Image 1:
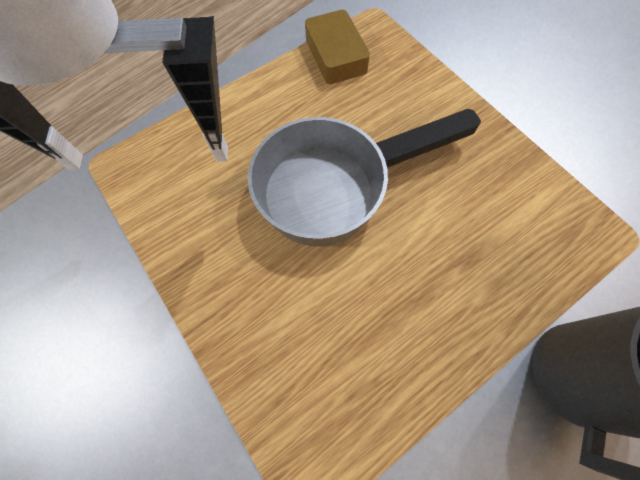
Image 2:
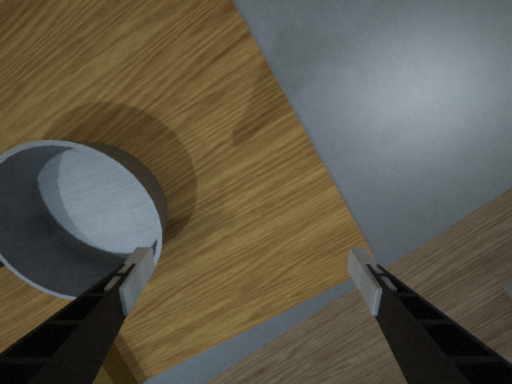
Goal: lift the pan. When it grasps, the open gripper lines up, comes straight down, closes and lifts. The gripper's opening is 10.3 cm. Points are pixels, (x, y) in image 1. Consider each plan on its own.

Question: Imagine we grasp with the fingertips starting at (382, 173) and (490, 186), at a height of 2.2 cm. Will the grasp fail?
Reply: Yes

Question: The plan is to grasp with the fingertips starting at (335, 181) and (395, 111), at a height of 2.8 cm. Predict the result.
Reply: It swings in the fingers, since they grip too far from its center of mass.
